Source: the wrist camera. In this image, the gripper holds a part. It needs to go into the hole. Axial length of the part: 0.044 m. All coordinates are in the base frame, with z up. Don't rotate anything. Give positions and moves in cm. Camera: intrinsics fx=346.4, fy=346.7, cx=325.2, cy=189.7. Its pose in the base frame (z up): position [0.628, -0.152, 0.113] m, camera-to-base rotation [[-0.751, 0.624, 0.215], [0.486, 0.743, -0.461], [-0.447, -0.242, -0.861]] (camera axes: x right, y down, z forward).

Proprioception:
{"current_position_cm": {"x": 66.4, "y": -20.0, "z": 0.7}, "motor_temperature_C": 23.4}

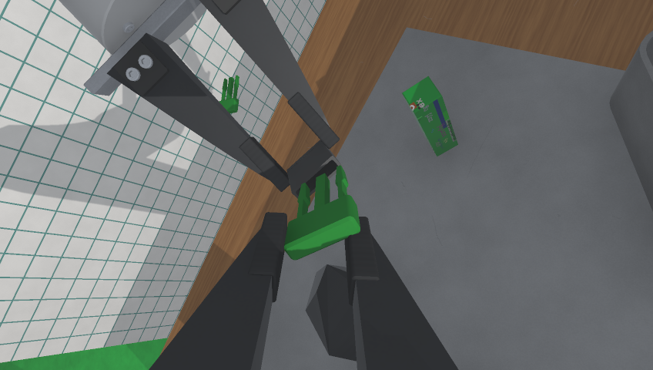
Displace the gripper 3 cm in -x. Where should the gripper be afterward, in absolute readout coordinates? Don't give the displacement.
{"x": 63.4, "y": -20.0, "z": 0.7}

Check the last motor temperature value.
23.4 C

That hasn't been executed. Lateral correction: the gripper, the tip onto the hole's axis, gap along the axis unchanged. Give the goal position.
{"x": 66.7, "y": -20.0, "z": 0.7}
